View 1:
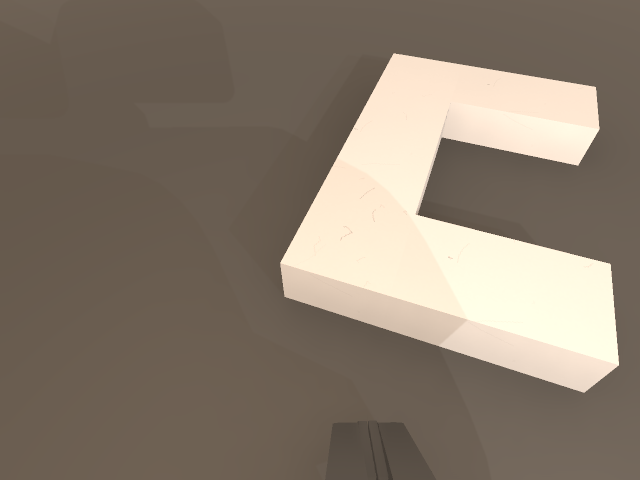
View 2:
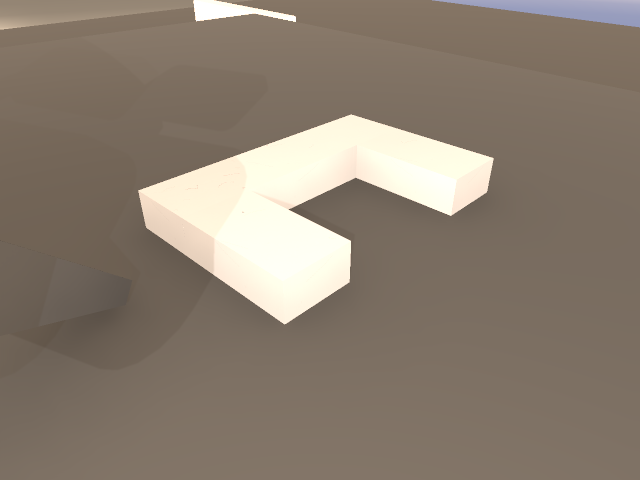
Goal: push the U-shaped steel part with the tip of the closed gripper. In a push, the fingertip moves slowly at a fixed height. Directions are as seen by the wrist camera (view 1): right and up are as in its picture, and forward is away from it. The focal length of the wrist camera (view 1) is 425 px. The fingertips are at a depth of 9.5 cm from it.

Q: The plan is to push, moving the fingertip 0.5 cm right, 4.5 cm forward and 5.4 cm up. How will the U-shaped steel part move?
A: It slides, and turns clockwise by about 10° (seen from above).

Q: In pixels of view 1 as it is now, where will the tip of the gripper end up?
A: [366, 208]

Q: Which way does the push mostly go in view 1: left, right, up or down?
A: up

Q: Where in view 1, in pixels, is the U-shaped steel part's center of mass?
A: [441, 171]

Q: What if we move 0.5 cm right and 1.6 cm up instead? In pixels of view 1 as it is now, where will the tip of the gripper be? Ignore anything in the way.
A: [387, 363]

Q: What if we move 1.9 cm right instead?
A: [450, 434]

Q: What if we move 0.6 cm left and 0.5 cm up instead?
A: [339, 410]
